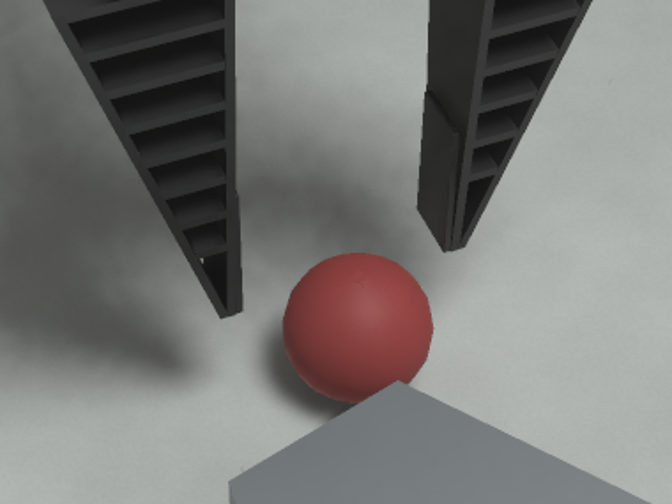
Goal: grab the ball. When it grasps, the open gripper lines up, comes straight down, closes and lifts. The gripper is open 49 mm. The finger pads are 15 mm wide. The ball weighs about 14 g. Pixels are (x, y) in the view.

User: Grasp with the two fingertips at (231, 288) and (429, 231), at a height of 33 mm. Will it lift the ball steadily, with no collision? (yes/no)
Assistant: no
